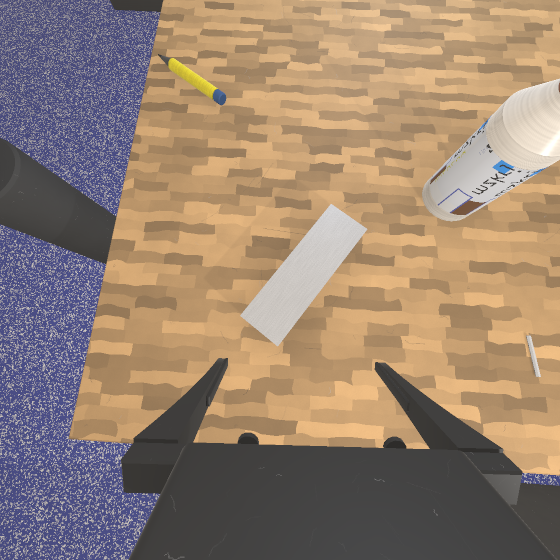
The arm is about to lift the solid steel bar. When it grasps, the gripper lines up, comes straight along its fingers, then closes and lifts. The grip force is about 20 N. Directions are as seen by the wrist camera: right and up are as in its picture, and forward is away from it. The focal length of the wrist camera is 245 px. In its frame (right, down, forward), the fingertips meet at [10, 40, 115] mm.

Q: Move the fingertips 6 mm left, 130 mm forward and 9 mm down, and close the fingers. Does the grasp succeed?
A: No.

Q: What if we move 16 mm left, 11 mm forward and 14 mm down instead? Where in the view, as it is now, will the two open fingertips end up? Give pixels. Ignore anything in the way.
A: [201, 381] and [335, 385]

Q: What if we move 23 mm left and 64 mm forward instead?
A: [215, 332] and [309, 335]
